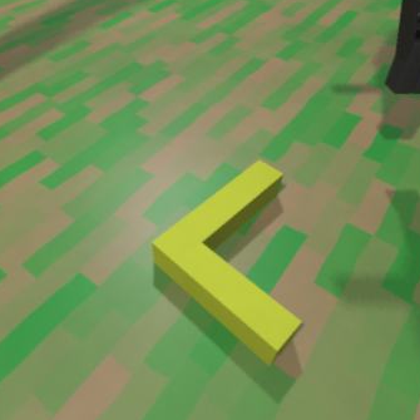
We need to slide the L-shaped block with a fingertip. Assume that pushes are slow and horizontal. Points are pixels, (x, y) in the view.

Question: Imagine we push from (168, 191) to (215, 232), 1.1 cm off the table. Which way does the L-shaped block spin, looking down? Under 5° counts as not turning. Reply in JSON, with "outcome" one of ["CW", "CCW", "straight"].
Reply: {"outcome": "straight"}
